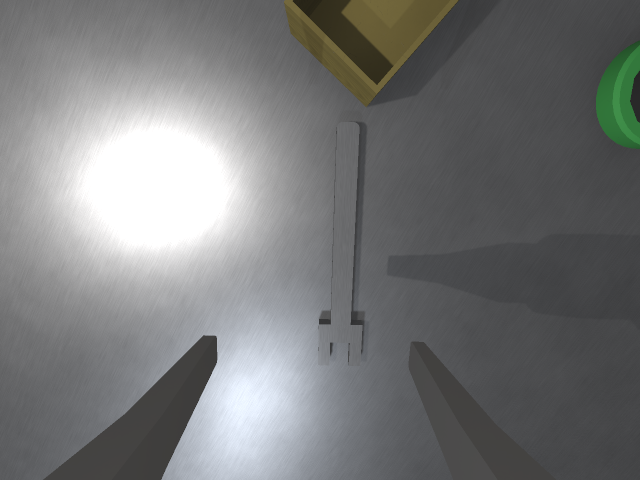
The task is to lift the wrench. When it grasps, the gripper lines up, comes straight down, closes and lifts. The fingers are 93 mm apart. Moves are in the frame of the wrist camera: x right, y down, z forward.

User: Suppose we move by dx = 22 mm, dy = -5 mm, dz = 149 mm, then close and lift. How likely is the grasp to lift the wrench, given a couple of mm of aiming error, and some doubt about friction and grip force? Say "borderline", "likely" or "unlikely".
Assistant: unlikely

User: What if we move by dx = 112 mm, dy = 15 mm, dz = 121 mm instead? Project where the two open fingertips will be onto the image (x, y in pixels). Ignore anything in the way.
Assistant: [393, 320] and [504, 323]

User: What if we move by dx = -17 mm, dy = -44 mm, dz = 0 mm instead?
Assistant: [182, 257] and [375, 263]

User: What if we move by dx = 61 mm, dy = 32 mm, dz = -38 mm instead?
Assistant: [351, 466] and [601, 472]

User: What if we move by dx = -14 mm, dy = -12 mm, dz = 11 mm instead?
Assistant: [195, 317] and [375, 322]
